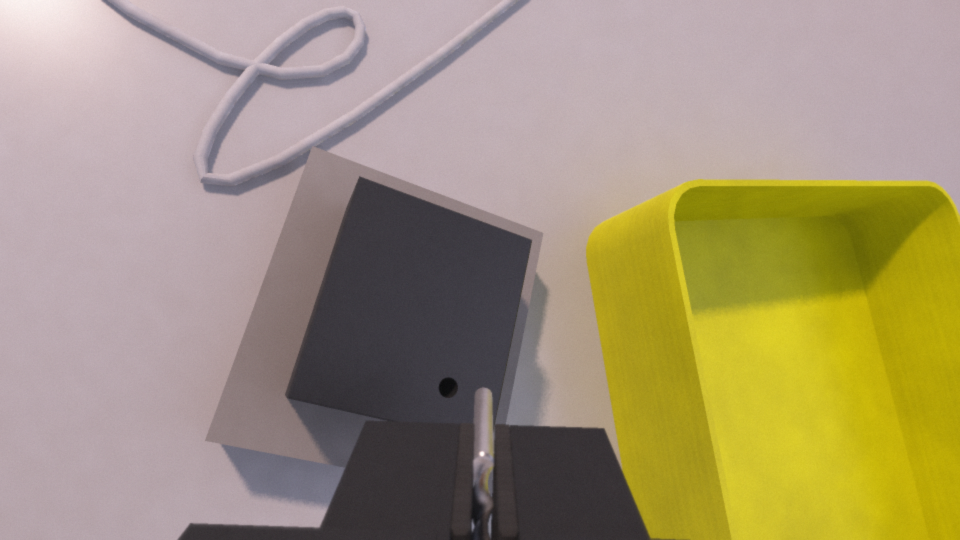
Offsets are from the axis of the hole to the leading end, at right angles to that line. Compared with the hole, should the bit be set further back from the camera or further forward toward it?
Further back
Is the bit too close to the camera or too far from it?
Too close
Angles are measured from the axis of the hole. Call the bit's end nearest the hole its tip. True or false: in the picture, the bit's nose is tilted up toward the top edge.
True
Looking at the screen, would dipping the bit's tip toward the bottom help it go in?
Yes
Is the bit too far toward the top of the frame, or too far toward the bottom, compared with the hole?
Too far toward the bottom
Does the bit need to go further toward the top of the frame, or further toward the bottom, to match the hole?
Further toward the top
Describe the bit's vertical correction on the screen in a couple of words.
Move it up
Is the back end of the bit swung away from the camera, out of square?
No
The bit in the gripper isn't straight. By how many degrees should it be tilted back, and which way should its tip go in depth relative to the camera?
20.6°, tip toward the camera
